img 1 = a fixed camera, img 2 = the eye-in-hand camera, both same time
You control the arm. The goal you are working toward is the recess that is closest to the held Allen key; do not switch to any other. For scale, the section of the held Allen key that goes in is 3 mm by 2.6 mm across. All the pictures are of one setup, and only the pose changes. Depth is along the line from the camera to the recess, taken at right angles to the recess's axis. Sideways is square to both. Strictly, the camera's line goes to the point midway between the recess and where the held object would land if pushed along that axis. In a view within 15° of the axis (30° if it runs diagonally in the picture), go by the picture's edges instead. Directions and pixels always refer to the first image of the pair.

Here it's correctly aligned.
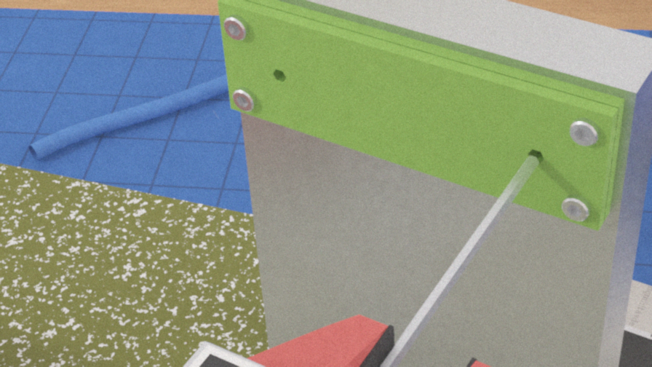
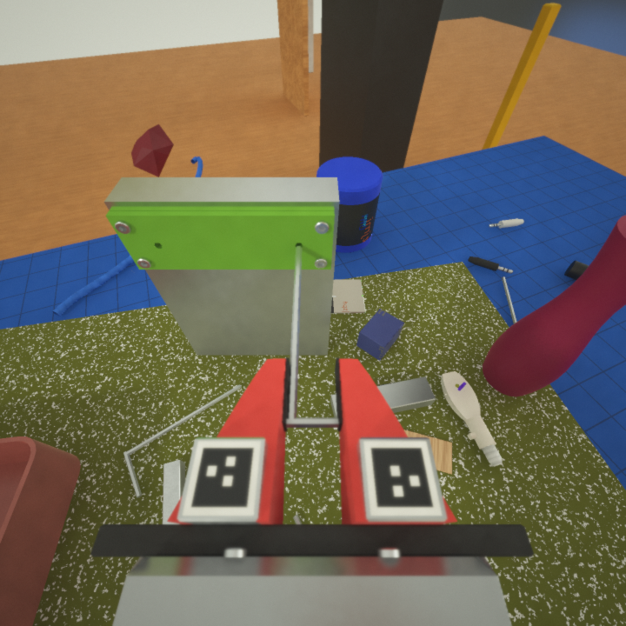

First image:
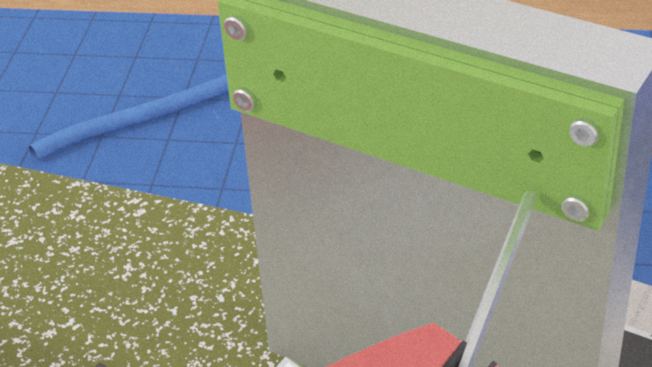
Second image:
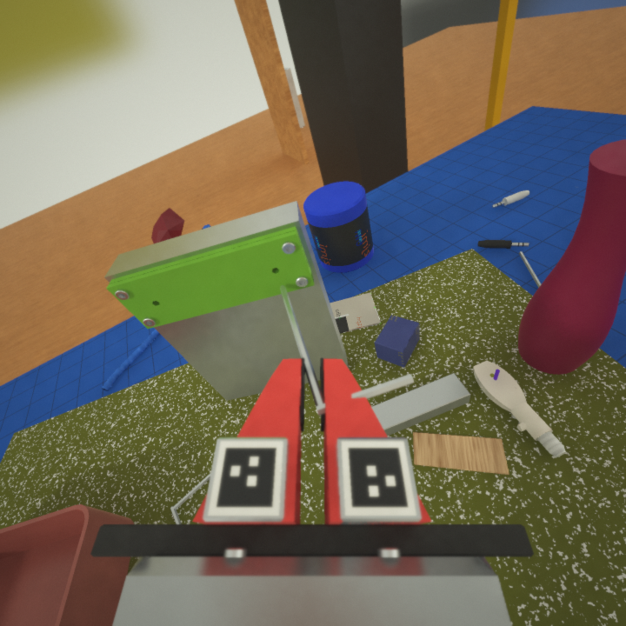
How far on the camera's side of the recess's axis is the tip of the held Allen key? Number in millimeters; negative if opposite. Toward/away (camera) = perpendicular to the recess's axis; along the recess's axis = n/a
-8.9

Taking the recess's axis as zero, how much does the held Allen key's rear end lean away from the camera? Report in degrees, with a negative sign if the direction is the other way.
-14

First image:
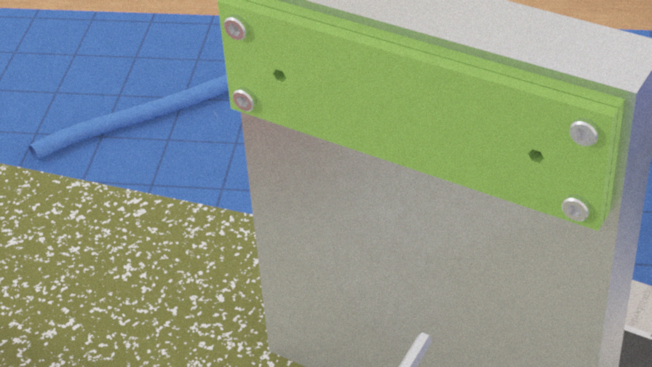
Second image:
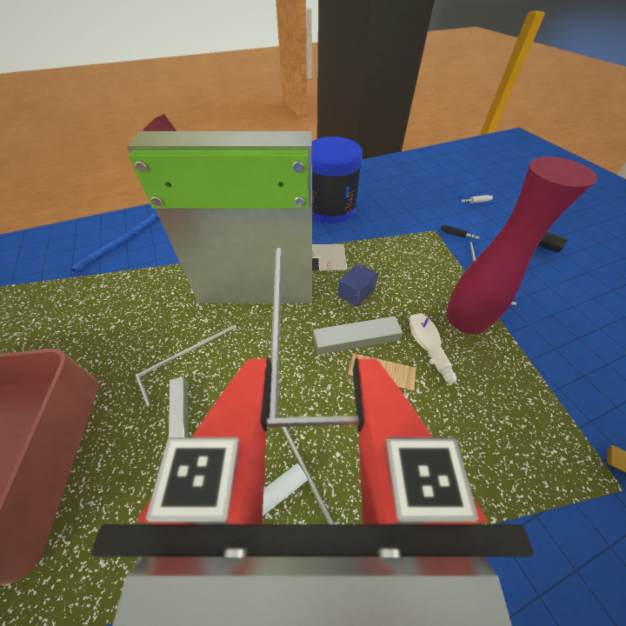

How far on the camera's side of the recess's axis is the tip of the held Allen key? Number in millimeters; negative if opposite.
1.0

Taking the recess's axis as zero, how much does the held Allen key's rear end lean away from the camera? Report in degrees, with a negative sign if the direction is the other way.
-1

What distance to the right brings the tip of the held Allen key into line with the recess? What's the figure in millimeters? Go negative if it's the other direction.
-2.7

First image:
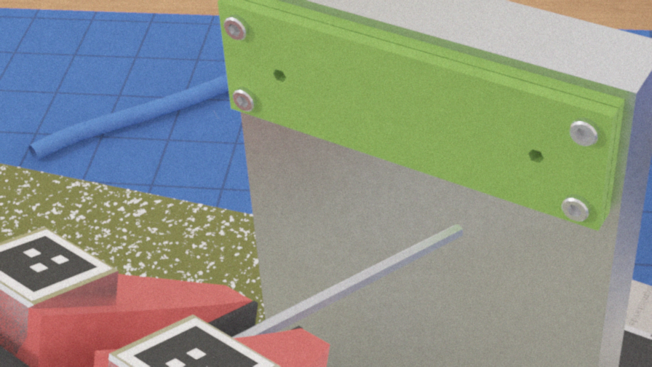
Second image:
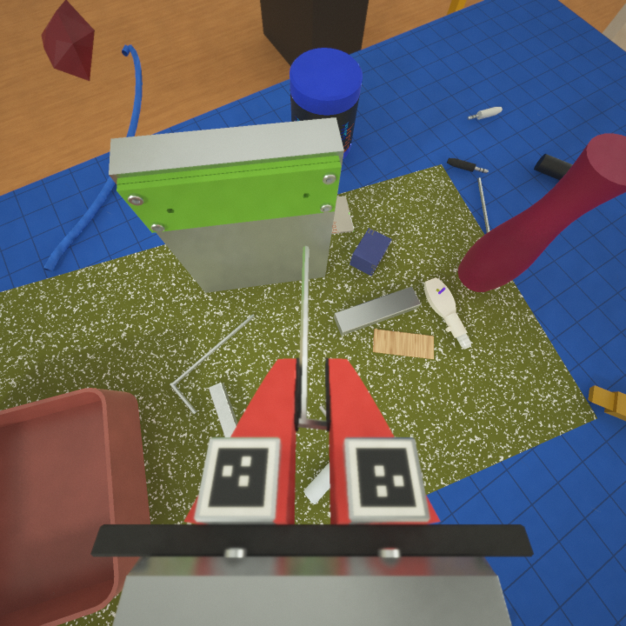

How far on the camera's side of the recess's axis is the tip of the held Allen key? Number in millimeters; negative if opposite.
-1.7

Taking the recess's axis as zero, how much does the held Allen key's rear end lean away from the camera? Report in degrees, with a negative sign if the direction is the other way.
-14

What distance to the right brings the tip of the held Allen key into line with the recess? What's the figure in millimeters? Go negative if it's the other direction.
4.4
